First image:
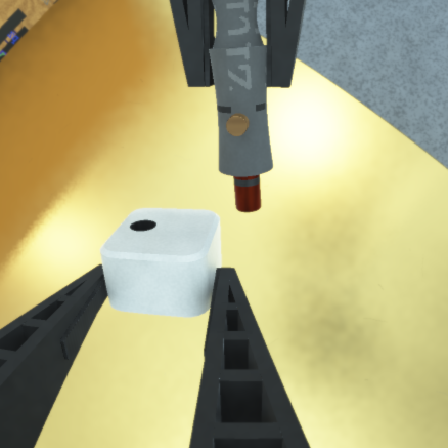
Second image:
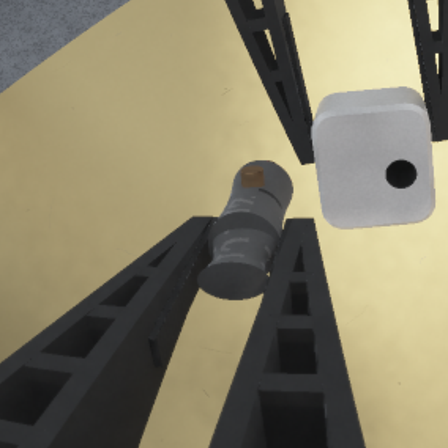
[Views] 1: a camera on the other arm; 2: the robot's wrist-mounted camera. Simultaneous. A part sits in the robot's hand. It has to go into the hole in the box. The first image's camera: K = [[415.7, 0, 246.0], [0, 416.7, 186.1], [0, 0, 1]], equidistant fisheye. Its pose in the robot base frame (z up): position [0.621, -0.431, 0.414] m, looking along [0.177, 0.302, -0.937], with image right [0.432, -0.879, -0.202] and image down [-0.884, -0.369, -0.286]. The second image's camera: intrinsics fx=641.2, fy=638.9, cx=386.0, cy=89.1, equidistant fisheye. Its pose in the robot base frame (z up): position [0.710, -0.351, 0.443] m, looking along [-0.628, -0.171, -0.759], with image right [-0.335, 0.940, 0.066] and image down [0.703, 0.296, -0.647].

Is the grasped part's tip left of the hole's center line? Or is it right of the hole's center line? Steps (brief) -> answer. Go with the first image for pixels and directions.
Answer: Leading end at x=248, y=207, hole at x=143, y=225
Gap along the axis ≈ 10.0 mm
Pushed straight in, it lands at x=248, y=240
Its miss has a component of 104.8 px right
Scale that way ≈ 3.41 px/mm
Offset = 104.8 / 3.41 = 30.7 mm
Answer: Right

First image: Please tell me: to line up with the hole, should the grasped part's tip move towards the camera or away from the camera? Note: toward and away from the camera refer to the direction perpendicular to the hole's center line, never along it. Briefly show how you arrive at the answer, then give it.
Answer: The first image: leading end at x=248, y=207, hole at x=143, y=225
The second image: leading end at x=268, y=172, hole at x=401, y=174
Let g be the gap along the axis, d the offset away from the first image's camera, and s the offset to the right in the first image
s ≈ 30.7 mm
In the first image it looks 1.7 mm out along the axis: 0.92 g + 0.39 d - 0.05 s = 1.7
In the second image it looks -3.8 mm out along the axis: 0.38 g + 0.9 d + 0.2 s = -3.8
Solving: g = 10.0 mm, d = -15.3 mm
Answer: Away

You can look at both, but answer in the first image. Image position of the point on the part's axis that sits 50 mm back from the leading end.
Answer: x=236, y=15

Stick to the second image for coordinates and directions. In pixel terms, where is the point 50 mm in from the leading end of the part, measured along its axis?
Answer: x=238, y=264

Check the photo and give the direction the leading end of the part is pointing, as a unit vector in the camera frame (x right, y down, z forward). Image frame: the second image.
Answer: [-0.07, -0.21, 0.98]

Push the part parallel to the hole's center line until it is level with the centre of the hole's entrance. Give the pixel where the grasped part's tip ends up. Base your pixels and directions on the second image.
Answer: x=273, y=158

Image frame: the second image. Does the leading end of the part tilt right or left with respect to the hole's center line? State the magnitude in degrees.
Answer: Left, 2°
